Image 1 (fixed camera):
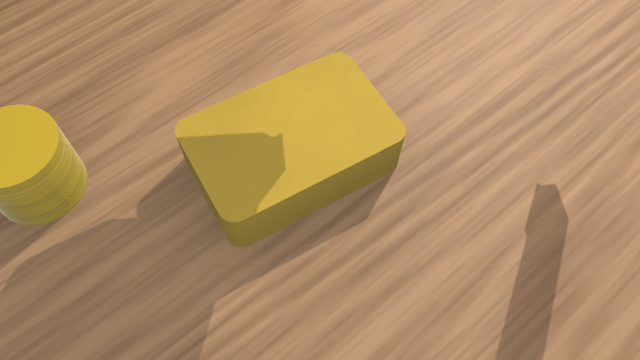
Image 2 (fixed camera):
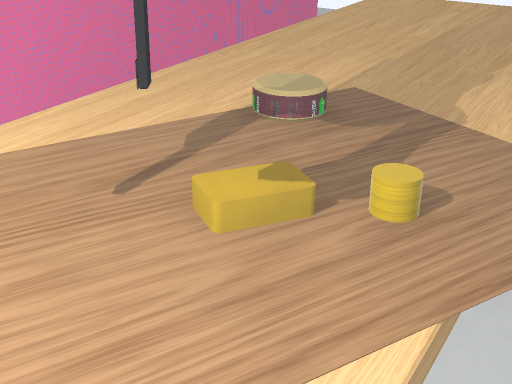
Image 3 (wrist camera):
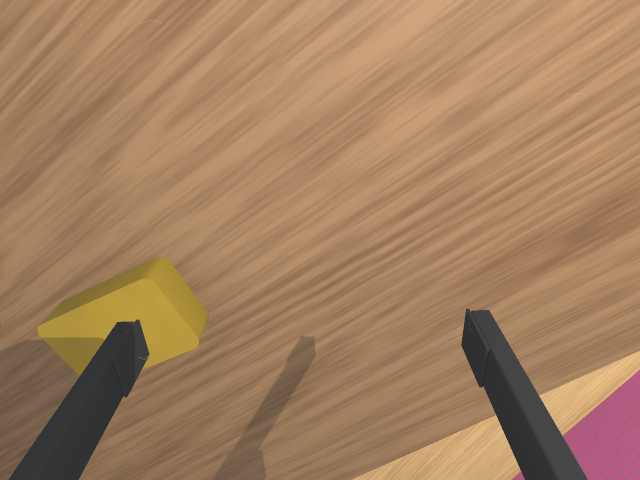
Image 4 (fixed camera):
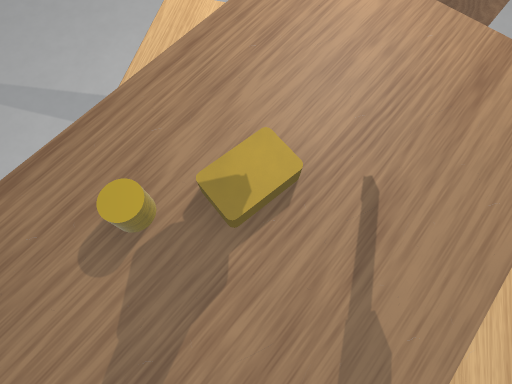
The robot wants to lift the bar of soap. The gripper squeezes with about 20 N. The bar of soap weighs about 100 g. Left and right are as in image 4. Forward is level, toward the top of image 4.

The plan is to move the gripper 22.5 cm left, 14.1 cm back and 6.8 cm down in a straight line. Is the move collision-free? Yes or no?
Yes
